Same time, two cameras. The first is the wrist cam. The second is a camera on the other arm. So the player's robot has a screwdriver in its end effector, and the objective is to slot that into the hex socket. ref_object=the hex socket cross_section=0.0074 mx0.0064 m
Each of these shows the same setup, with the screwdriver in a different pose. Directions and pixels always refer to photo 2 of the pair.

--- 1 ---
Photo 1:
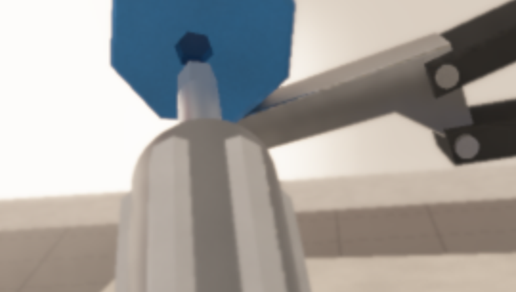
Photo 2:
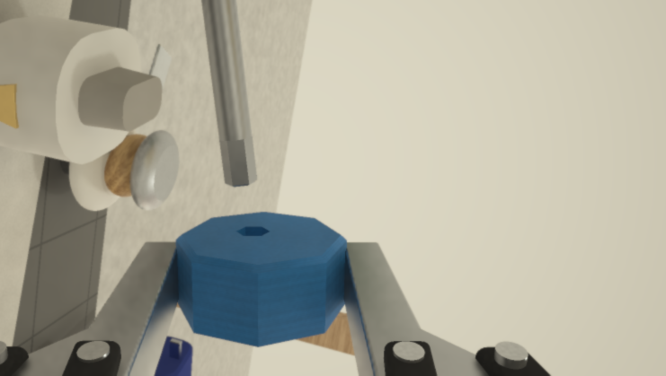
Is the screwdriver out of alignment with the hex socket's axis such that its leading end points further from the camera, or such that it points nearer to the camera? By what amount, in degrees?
1° further
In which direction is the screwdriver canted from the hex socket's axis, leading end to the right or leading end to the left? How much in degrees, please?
6° right
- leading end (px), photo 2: [241, 183]
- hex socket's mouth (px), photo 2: [253, 231]
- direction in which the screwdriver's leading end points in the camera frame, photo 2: [0.10, 0.97, 0.22]
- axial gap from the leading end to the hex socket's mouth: 11 mm

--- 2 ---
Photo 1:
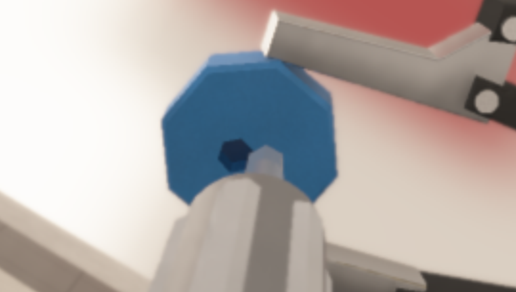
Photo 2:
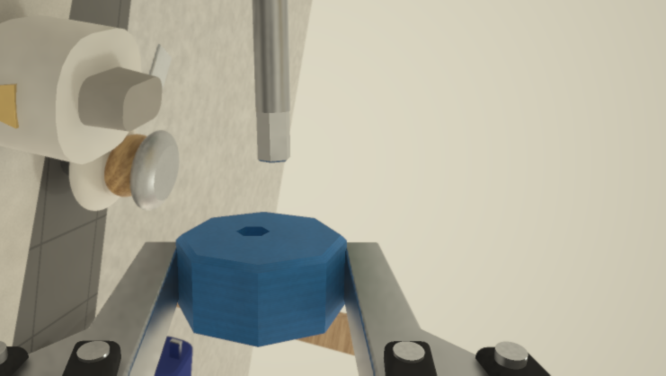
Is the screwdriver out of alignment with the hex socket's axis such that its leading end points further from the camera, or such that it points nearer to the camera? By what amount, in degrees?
1° nearer
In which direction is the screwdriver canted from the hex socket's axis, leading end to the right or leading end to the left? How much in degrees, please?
2° right
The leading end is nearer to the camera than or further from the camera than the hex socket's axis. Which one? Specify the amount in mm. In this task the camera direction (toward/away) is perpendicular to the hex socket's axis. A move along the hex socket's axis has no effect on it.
5 mm nearer
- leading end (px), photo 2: [274, 160]
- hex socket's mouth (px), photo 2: [253, 231]
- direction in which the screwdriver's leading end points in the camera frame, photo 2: [0.02, 0.98, 0.19]
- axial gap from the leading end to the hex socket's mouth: 17 mm
